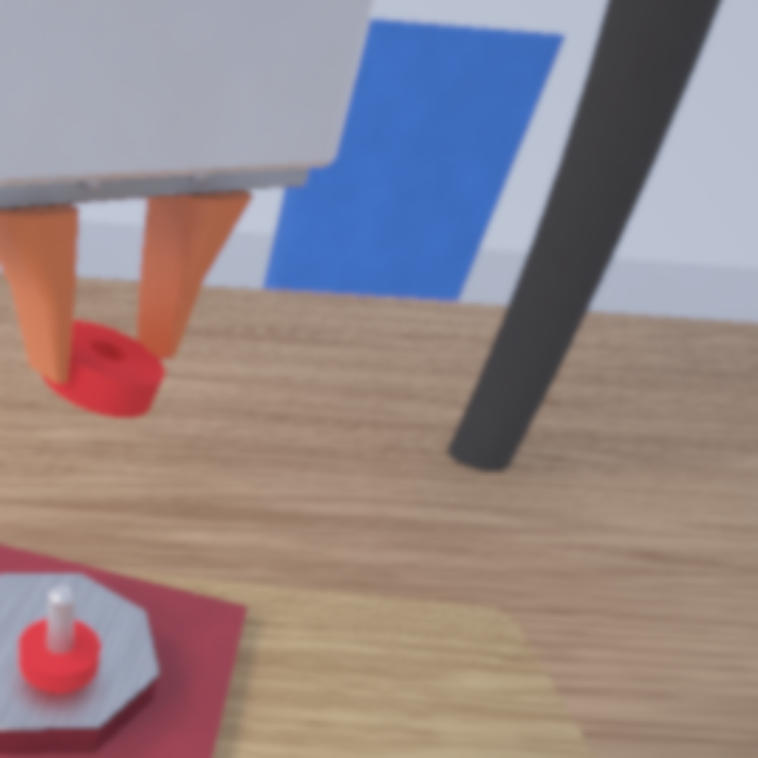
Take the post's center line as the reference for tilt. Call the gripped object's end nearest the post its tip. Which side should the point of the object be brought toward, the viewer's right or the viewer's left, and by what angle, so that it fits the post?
The viewer's right, 15.2°

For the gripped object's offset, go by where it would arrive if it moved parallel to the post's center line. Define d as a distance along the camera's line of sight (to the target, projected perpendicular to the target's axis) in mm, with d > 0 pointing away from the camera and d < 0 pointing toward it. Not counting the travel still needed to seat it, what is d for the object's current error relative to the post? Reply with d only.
-11.1

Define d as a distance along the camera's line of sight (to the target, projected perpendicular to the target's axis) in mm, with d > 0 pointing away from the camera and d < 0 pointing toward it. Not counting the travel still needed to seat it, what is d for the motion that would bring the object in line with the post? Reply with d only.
11.1

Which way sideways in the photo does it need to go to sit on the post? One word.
left

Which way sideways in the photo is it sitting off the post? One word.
right
